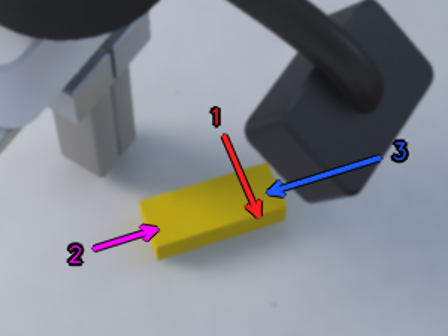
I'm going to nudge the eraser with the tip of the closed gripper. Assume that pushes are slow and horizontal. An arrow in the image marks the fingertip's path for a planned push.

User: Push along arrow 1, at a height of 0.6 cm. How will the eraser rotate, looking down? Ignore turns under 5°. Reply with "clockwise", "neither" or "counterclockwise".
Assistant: clockwise
